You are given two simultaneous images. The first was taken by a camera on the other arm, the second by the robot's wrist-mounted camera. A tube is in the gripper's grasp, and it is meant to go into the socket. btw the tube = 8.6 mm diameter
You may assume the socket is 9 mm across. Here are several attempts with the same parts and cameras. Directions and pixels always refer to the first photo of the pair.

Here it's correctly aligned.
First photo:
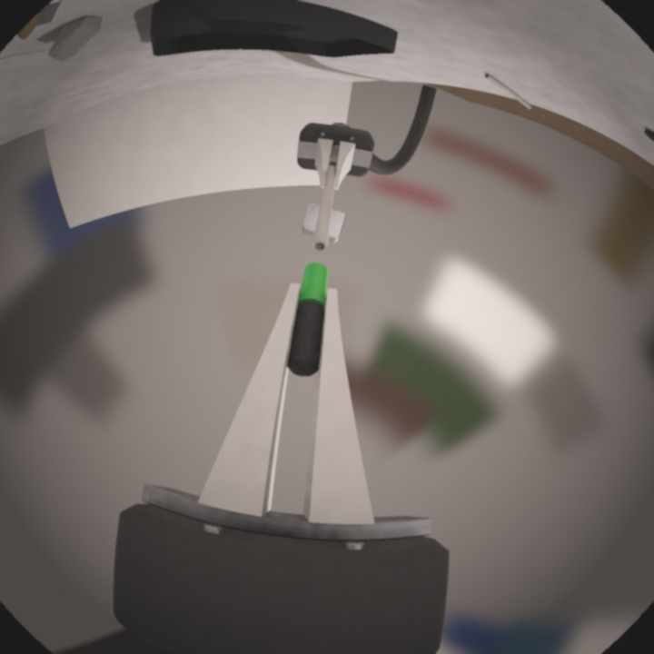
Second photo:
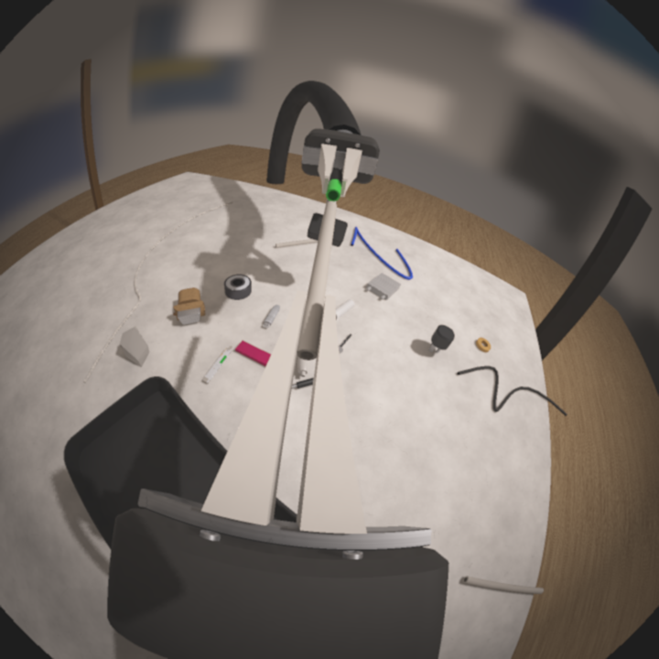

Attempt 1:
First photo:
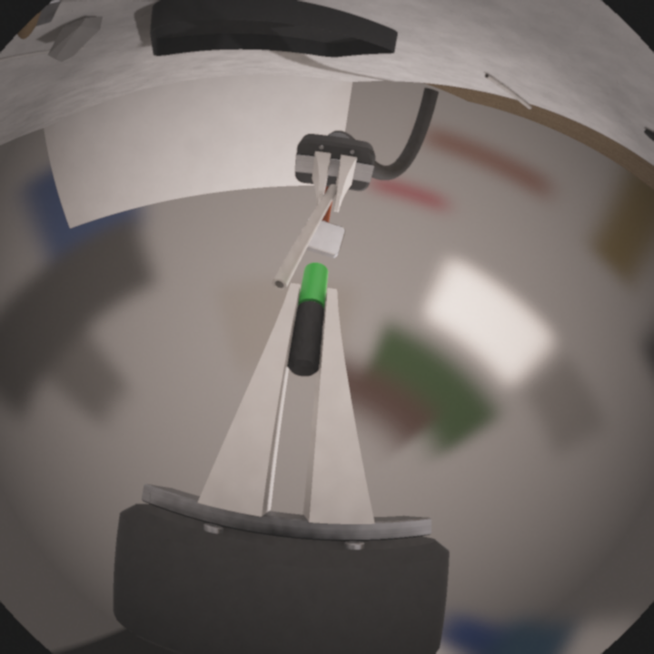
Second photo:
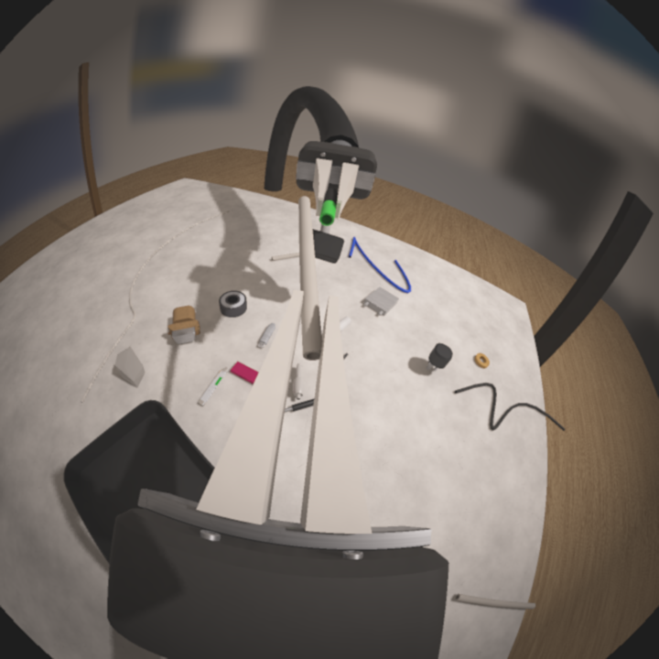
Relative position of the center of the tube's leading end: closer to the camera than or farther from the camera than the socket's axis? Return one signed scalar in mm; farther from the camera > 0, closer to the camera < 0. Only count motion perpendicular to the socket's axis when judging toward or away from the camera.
15.8
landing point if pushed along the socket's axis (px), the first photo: [279, 285]
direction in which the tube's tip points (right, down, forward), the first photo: [-0.24, 0.78, -0.58]

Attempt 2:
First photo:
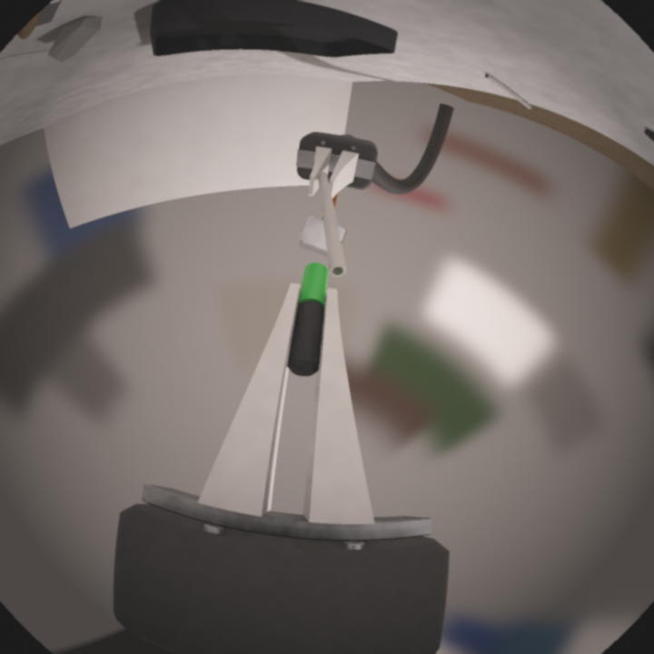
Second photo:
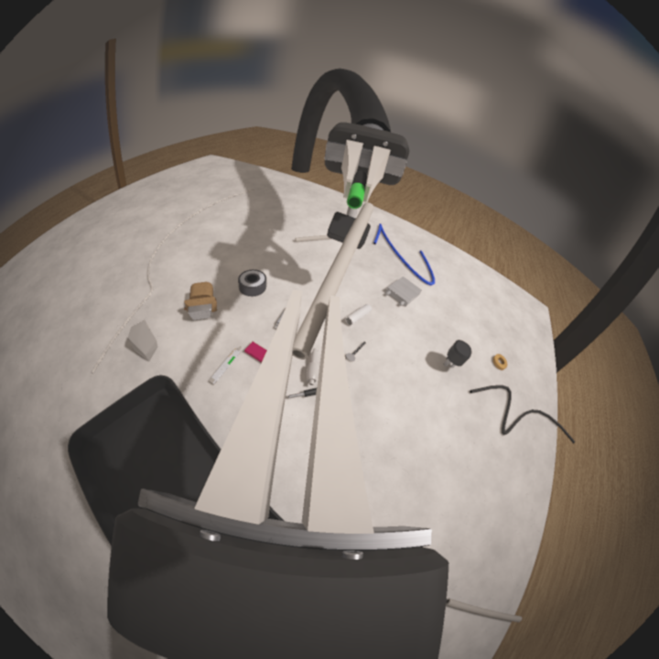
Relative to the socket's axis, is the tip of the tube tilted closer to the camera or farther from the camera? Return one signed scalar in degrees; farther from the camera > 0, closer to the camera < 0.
0
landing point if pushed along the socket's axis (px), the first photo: [337, 272]
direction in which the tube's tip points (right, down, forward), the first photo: [0.07, 0.80, -0.59]

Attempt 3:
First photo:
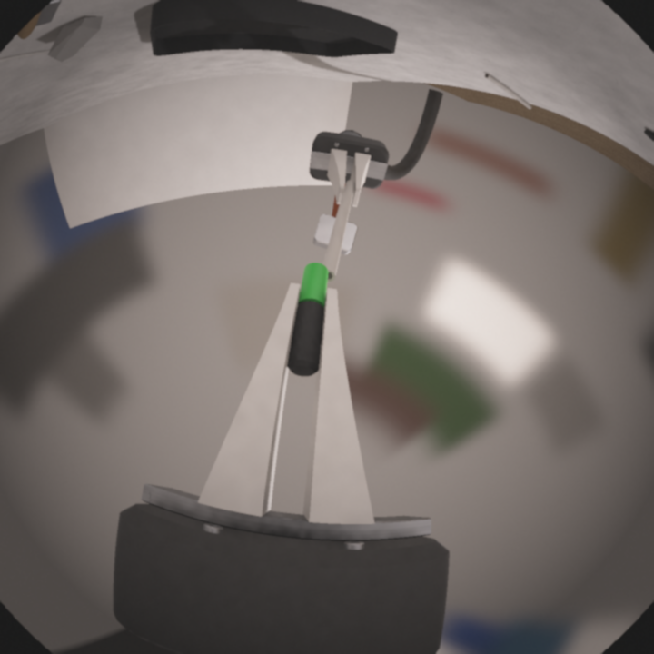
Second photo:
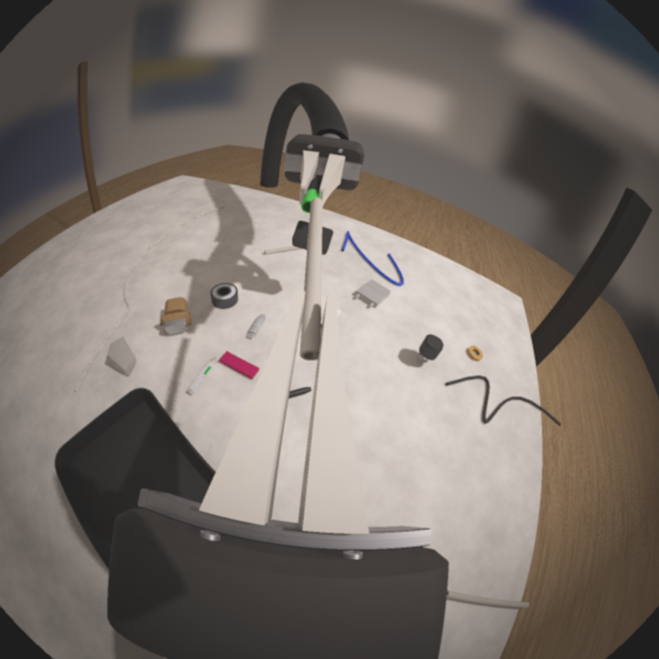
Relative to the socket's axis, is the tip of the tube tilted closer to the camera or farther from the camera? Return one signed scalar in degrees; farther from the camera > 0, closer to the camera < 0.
1
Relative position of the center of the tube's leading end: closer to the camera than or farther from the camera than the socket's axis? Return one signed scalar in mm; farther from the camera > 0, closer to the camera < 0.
8.8
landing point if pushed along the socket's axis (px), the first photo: [326, 284]
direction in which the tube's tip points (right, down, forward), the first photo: [-0.16, 0.79, -0.59]
